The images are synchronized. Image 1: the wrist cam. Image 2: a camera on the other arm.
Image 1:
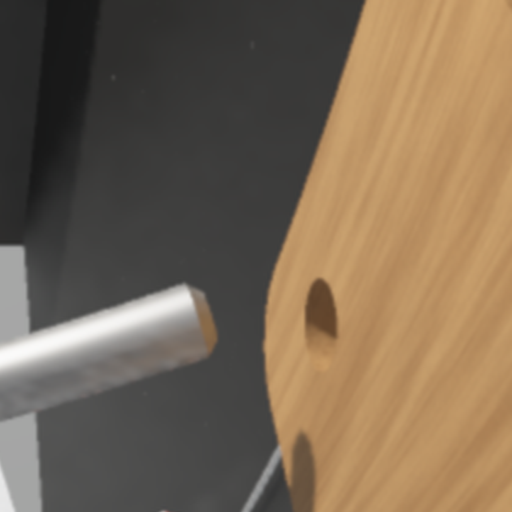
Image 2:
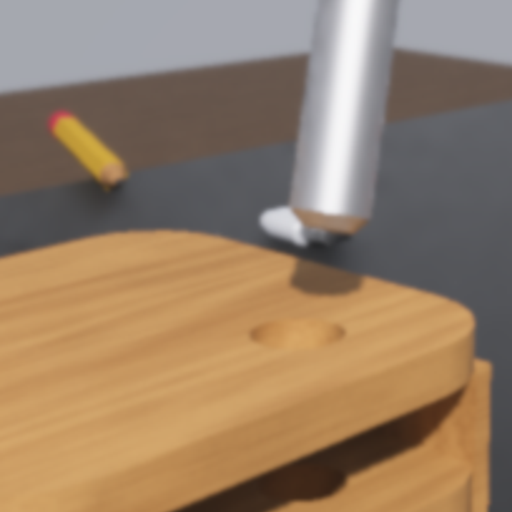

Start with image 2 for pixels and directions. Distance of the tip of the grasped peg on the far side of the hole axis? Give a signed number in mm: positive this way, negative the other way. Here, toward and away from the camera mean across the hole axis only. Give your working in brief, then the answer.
Image 2: tip at [327, 229], hole at [297, 333]
Image 1: tip at [209, 316], hole at [320, 324]
Let g be the gap along the axis, d the offset away from image 2's camera, and s the offset to the right in image 2
s ≈ 4.3 mm
In image 2 it looks 13.6 mm out along the axis: 0.95 g + 0.32 d = 13.6
In image 1 it looks -1.9 mm across the axis (down is positive): 0.99 d - 0.16 s = -1.9
Solving: g = 14.7 mm, d = -1.2 mm
Answer: -1.2
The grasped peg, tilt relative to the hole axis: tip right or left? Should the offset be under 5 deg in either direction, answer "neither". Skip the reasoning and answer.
left
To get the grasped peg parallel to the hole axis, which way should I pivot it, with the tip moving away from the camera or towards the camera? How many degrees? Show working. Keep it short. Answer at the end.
If it were straight, the grasped peg would be seen about 75° from end-on
It's seen about 93° from end-on
Its rear end leans 93 - 75 = 18° away from the camera, so its tip points towards the camera
Answer: away, 18 deg
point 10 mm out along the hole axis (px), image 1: [252, 328]
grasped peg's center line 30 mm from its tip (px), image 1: [4, 381]
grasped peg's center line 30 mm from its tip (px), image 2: [358, 4]
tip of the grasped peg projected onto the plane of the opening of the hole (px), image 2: [329, 335]
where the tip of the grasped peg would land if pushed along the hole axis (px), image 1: [309, 311]
